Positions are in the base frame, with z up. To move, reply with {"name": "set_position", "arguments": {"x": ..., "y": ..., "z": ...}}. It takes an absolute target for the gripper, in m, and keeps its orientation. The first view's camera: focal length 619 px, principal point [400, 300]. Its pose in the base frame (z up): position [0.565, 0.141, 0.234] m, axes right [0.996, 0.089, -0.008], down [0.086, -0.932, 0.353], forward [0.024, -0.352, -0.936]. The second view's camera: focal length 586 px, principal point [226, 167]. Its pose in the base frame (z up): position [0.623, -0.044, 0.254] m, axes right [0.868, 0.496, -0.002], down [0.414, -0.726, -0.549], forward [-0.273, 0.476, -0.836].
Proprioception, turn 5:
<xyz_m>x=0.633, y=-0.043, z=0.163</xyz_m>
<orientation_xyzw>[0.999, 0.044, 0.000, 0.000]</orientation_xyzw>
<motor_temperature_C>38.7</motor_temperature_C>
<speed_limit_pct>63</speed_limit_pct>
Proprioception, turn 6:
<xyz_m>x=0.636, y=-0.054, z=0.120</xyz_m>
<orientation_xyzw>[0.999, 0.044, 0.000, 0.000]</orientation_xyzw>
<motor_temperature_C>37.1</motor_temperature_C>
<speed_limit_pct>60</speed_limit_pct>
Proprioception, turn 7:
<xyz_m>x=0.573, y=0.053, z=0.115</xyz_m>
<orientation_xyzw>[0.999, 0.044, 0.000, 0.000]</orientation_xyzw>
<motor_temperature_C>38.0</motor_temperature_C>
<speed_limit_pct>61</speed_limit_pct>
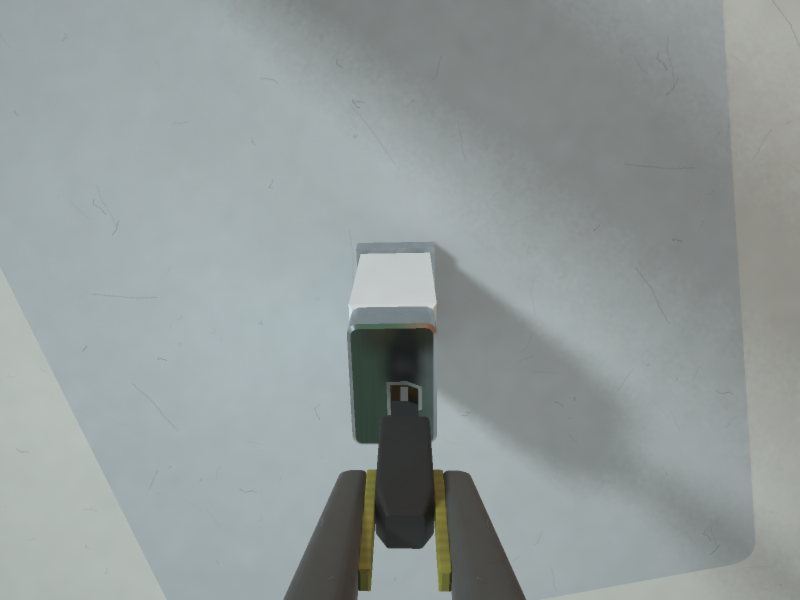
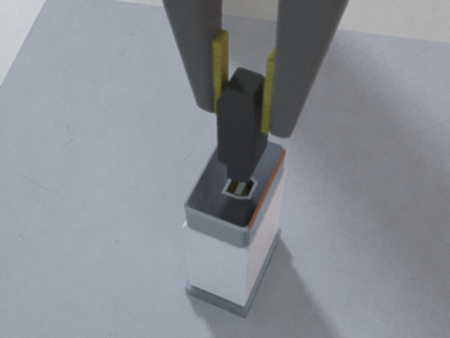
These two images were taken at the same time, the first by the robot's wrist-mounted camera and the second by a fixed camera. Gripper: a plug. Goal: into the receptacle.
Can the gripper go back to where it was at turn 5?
{"name": "set_position", "arguments": {"x": 0.633, "y": -0.043, "z": 0.163}}
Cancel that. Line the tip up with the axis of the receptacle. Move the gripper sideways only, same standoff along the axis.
{"name": "set_position", "arguments": {"x": 0.573, "y": 0.053, "z": 0.115}}
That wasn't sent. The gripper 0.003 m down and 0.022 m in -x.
{"name": "set_position", "arguments": {"x": 0.551, "y": 0.053, "z": 0.112}}
